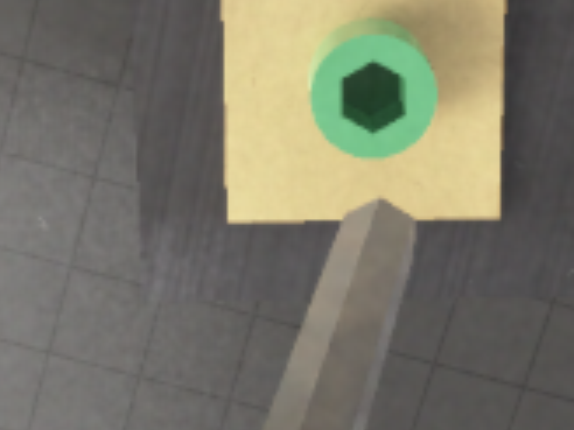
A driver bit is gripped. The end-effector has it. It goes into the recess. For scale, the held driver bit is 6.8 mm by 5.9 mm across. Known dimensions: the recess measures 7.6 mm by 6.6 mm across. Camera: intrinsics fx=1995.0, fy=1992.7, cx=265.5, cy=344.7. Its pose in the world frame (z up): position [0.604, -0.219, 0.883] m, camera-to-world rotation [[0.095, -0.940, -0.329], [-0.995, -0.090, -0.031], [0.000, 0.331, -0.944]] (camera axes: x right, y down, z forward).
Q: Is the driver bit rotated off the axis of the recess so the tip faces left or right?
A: Right
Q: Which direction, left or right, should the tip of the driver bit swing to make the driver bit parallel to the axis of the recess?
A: Left
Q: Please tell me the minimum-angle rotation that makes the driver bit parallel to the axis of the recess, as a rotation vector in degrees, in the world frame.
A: [9, 6, 0]
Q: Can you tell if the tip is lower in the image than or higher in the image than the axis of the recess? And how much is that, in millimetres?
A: 3.5 mm lower
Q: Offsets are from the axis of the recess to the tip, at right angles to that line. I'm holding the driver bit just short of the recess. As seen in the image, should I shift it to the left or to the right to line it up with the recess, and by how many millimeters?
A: To the right, 1.3 mm
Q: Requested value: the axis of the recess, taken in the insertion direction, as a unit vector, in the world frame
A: [0.00, 0.00, -1.00]
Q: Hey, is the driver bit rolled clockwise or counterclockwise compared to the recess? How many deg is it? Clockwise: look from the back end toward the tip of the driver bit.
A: 1° clockwise
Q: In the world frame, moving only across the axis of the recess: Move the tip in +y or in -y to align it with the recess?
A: -y
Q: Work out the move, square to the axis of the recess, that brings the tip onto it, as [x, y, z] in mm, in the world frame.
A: [3.6, -1.0, 0.0]
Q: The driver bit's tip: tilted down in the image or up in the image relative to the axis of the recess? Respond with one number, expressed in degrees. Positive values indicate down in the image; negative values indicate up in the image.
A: -6
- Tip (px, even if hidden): [379, 232]
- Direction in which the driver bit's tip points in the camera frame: [0.17, -0.42, 0.89]
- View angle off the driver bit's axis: 23°
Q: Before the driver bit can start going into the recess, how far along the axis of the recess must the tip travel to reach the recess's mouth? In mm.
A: Unclear when looking along the axis: about 21 to 42 mm. A look from the side would help.
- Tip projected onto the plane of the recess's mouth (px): [359, 130]
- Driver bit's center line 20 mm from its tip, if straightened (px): [394, 306]
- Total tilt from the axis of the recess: 11°
